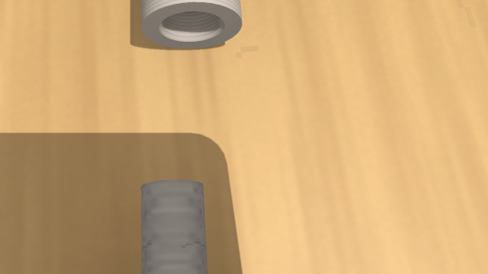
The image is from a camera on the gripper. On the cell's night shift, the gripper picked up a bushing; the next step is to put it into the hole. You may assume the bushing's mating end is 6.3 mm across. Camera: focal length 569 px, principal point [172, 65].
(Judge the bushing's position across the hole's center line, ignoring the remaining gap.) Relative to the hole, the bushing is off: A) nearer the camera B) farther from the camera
B

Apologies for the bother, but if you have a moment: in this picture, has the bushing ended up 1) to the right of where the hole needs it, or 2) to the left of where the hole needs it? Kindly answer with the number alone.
2
